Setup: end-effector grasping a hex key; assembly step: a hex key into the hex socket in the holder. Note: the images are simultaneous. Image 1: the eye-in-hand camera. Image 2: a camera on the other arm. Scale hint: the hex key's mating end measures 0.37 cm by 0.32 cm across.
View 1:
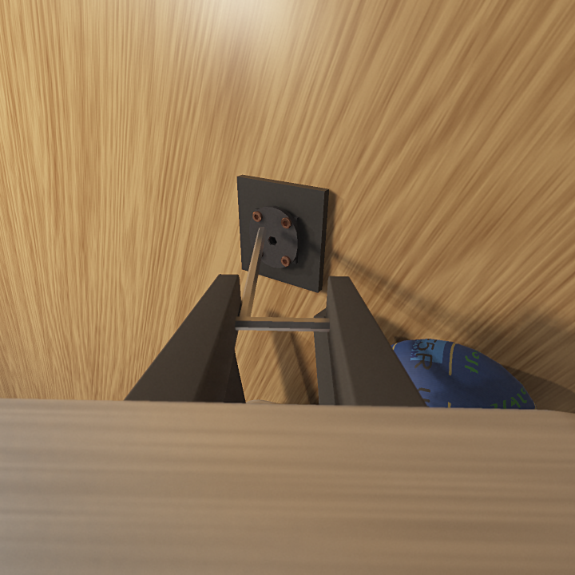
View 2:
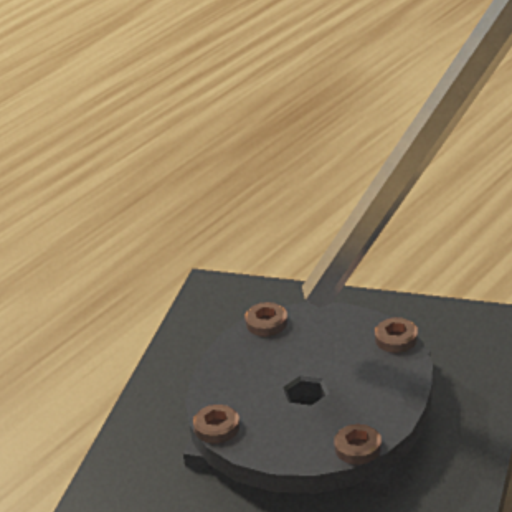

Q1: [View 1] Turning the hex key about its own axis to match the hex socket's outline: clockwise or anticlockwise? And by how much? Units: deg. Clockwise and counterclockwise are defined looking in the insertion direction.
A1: 0°
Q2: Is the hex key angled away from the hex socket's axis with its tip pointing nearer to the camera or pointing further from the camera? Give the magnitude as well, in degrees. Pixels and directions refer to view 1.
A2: 25° further
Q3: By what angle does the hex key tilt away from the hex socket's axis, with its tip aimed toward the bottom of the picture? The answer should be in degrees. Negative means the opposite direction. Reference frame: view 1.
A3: -18
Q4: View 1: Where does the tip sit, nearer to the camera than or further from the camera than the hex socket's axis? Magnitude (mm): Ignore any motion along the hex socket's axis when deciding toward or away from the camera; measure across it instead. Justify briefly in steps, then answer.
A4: View 1: tip at [262, 230], hex socket at [272, 241]
View 2: tip at [315, 296], hex socket at [305, 390]
Let g be the gap along the axis, d the offset away from view 1's camera, and s the offset downward in view 1
s ≈ -6.5 mm
In view 1 it looks 1.3 mm out along the axis: 0.64 g + 0.77 d + 0.02 s = 1.3
In view 2 it looks 10.2 mm out along the axis: 0.76 g - 0.19 d - 0.62 s = 10.2
Solving: g = 7.1 mm, d = -4.0 mm
Answer: 4.0 mm nearer
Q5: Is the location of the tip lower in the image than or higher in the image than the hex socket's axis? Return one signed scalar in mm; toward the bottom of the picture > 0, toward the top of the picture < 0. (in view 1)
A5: -6.5
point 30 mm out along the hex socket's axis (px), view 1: [231, 265]
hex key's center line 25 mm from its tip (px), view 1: [257, 255]
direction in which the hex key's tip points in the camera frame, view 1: [0.02, -0.51, 0.86]
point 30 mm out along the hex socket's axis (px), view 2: [286, 146]
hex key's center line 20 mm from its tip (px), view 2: [404, 167]
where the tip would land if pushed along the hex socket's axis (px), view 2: [319, 346]
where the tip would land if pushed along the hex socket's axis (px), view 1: [271, 225]
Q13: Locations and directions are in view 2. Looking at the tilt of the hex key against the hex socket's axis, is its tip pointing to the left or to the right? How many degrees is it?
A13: 28° left
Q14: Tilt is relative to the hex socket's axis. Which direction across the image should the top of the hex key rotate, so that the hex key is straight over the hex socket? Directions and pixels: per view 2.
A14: Left
